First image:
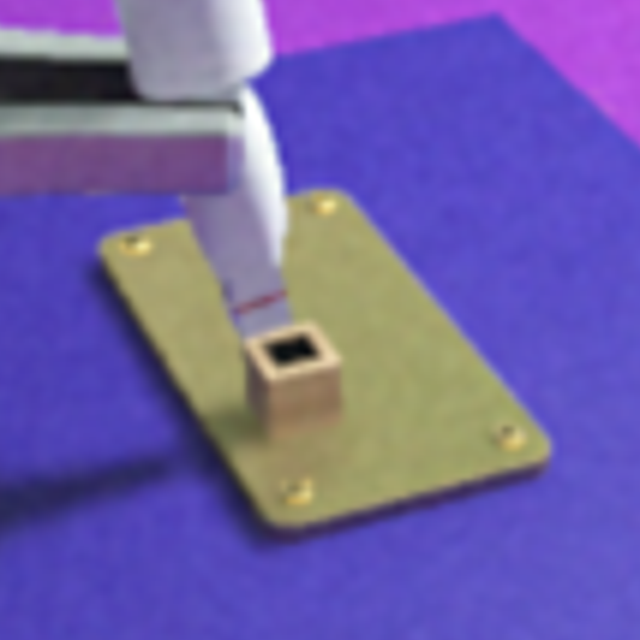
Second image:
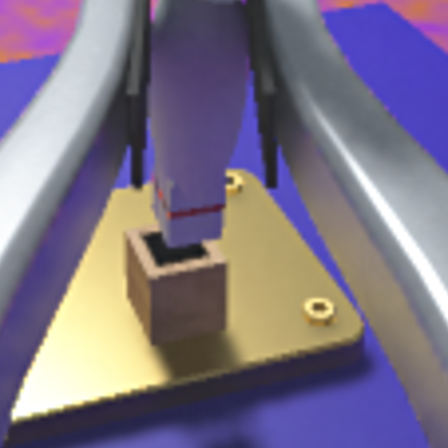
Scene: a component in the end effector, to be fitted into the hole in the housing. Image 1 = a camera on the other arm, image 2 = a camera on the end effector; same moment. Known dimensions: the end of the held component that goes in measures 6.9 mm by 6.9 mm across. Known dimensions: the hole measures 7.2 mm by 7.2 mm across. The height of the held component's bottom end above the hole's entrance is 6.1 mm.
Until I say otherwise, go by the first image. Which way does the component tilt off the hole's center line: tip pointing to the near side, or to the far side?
Far side

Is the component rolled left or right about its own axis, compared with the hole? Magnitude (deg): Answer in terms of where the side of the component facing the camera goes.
Can't tell exactly from this view: somewhere between 21 deg left and 7 deg right. A closer look or another angle would help.

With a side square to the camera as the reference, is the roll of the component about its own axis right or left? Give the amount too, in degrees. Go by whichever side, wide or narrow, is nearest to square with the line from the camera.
Can't tell exactly from this view: somewhere between 15 deg left and 33 deg right. A closer look or another angle would help.

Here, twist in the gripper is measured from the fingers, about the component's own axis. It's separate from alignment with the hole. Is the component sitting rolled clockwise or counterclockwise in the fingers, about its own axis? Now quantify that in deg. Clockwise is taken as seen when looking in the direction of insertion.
Can't tell exactly from this view: probably between 7 deg clockwise and 21 deg counterclockwise. A closer look or another angle would help.

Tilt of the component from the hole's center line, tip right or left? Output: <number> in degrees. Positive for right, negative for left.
8

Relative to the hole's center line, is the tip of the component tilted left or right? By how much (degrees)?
8 deg right

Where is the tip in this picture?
[259, 320]

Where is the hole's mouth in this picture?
[291, 350]

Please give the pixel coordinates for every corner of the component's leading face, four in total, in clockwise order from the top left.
[227, 314], [275, 298], [292, 325], [243, 342]

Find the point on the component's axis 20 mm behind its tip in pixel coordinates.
[231, 196]

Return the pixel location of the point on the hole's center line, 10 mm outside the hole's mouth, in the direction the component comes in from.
[289, 288]

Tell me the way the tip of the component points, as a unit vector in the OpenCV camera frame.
[0.14, 0.72, 0.68]

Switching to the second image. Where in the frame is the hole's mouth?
[174, 245]

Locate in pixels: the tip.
[186, 224]

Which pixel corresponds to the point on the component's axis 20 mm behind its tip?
[195, 95]

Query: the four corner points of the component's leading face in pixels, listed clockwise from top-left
[151, 209], [203, 201], [221, 240], [167, 249]

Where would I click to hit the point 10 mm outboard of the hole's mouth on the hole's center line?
[173, 178]

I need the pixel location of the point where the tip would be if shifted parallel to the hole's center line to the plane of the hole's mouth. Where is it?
[186, 265]

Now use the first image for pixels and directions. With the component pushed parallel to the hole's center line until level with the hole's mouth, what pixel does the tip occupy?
[261, 357]

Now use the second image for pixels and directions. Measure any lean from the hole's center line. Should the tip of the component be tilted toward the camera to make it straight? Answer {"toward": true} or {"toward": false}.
{"toward": true}

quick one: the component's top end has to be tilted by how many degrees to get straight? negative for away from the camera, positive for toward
-8°
